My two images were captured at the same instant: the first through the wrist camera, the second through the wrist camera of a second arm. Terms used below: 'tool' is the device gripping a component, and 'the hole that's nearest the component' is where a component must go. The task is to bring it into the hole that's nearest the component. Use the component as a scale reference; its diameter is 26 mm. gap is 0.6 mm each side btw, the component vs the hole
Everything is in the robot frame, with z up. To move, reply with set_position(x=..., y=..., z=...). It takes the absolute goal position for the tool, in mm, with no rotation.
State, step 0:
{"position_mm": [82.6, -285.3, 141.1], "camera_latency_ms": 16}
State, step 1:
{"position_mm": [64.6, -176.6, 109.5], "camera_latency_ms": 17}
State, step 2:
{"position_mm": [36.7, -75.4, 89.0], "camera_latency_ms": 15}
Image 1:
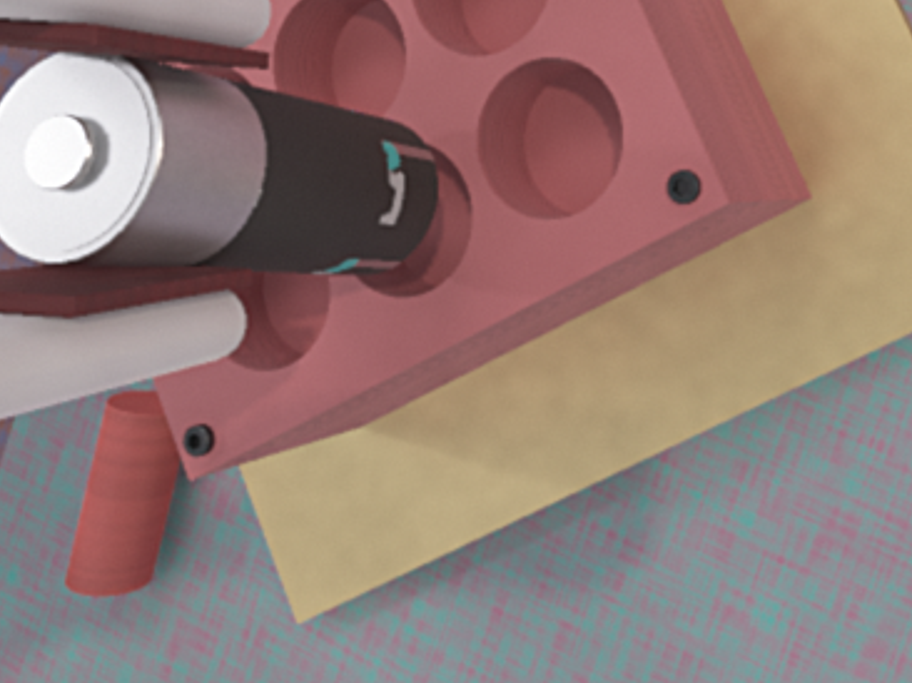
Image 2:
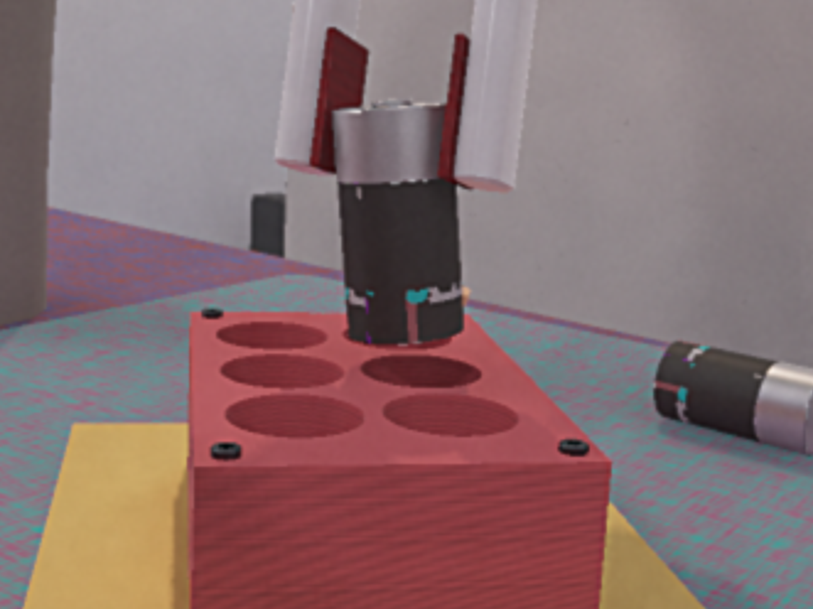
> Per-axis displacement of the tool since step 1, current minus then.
[-27.9, 101.2, -20.5]

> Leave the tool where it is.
set_position(x=36.7, y=-75.4, z=89.0)
